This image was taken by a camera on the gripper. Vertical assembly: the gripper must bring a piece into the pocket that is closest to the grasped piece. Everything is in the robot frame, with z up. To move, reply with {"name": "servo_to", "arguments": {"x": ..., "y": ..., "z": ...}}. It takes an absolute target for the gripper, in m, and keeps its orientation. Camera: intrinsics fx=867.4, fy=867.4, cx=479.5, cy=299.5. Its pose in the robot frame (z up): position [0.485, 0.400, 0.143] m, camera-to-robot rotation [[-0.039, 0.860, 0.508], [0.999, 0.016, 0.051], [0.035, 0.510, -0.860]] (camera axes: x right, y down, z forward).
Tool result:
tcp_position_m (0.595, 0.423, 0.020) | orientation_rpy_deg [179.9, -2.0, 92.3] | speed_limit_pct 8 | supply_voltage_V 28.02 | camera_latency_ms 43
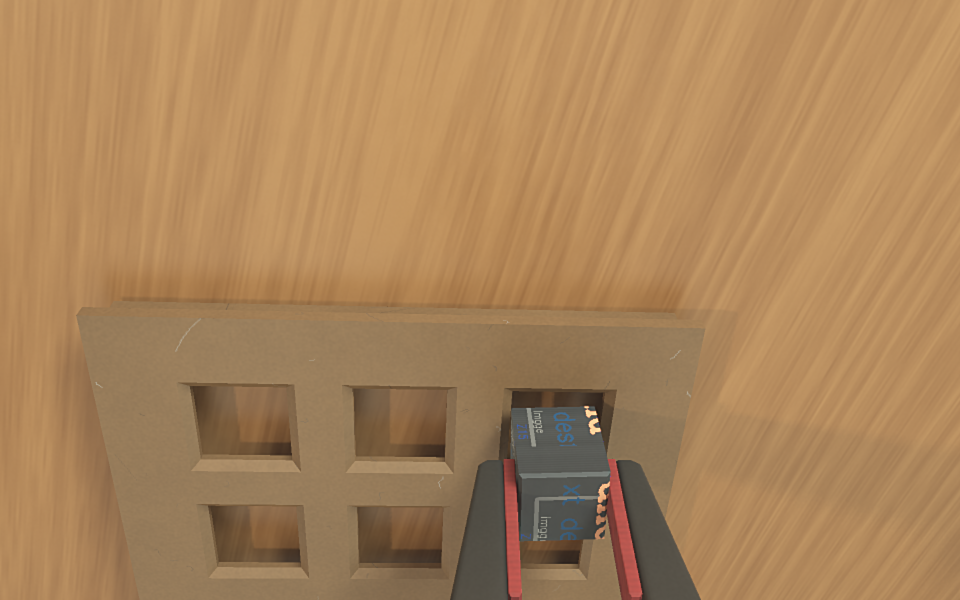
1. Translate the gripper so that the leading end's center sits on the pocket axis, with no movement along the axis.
{"name": "servo_to", "arguments": {"x": 0.594, "y": 0.424, "z": 0.020}}
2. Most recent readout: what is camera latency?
43 ms
